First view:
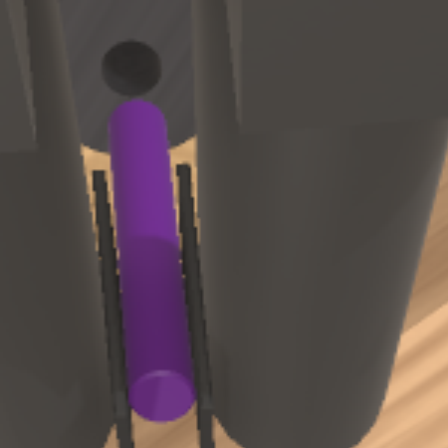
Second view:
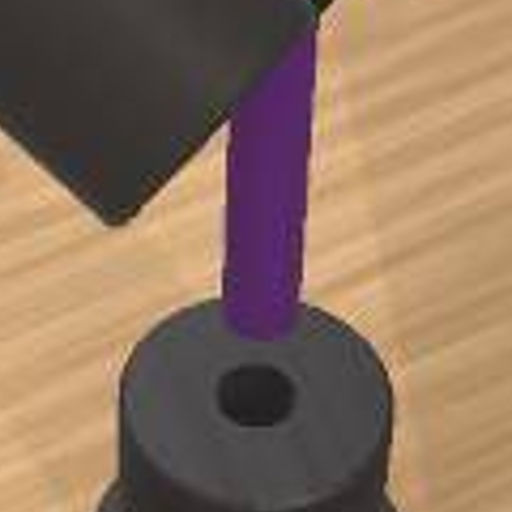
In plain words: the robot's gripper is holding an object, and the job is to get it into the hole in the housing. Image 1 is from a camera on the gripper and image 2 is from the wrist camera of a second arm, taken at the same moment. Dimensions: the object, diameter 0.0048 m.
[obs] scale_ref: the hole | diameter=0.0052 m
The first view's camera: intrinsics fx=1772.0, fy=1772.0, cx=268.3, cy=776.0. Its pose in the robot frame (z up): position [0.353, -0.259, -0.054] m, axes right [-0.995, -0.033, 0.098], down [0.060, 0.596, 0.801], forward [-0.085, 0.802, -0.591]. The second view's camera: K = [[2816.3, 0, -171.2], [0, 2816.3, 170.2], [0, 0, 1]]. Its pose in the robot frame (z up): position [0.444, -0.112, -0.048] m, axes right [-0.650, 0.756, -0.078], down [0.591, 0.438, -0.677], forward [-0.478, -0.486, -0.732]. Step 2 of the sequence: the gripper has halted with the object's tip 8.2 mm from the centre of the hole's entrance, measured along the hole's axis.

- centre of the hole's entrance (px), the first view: [131, 69]
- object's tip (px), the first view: [136, 124]
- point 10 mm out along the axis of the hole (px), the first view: [137, 137]
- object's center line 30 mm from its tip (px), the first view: [159, 364]
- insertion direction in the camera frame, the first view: [-0.10, -0.80, 0.59]
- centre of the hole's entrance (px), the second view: [255, 395]
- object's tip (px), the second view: [260, 314]
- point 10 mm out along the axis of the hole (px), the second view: [261, 295]
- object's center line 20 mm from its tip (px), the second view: [271, 89]
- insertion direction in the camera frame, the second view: [0.08, 0.68, 0.73]
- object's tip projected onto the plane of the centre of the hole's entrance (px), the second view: [256, 395]
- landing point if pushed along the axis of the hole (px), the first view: [131, 69]
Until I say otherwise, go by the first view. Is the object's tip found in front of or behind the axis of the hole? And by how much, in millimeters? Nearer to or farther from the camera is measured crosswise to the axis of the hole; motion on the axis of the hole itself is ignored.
0.0 mm
